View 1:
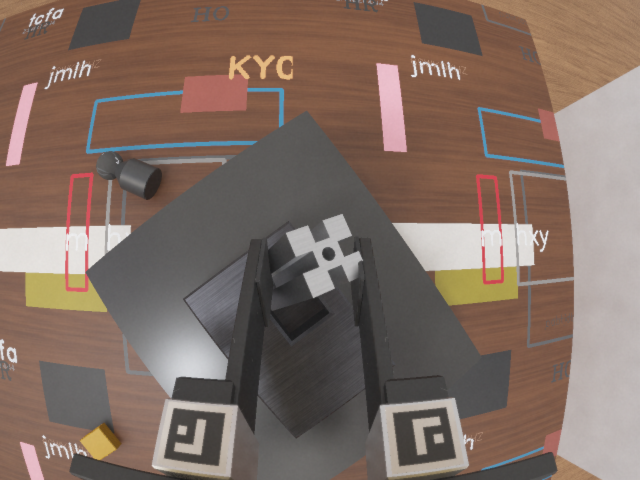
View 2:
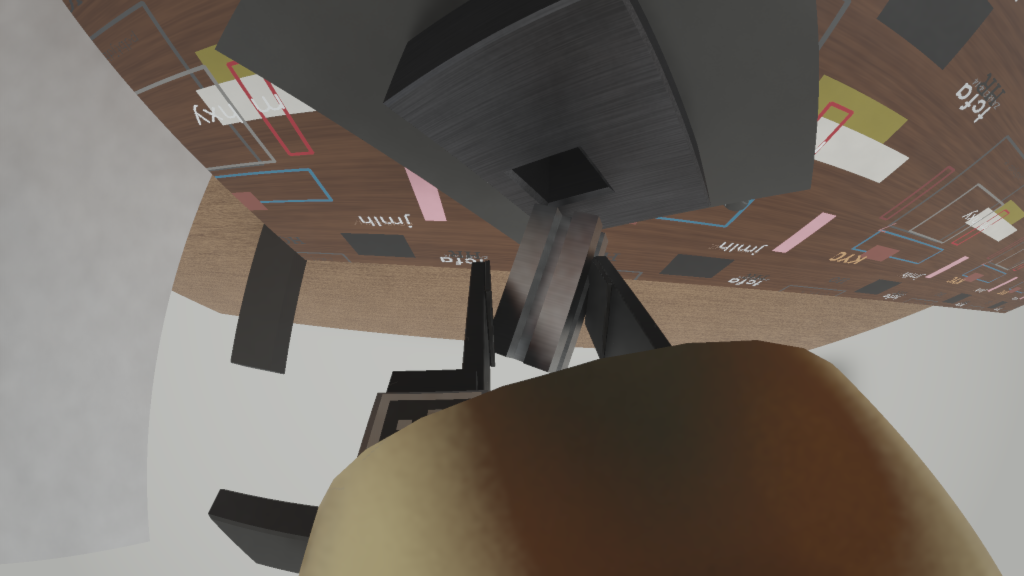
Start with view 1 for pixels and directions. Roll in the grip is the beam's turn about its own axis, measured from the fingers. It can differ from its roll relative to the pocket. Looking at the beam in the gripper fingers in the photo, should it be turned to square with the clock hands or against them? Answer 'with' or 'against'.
with
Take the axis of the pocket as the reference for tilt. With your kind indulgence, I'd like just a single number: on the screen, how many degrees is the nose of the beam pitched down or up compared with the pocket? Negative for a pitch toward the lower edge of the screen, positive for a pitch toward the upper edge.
-11°
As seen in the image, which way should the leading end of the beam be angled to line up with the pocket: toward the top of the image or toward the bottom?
top
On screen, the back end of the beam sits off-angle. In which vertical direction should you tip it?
Down
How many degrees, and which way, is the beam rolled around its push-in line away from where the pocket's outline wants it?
15° clockwise.
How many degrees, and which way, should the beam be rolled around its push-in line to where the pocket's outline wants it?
15° counterclockwise.
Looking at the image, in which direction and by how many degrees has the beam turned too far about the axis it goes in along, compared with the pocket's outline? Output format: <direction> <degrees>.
clockwise 15
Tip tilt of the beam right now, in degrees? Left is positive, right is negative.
+15°
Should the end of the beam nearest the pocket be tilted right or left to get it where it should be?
right
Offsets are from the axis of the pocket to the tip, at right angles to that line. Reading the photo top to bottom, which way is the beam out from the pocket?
Toward the top
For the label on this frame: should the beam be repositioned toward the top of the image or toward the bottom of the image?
Bottom
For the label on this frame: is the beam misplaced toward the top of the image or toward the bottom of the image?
Top
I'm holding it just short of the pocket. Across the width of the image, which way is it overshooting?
To the left.
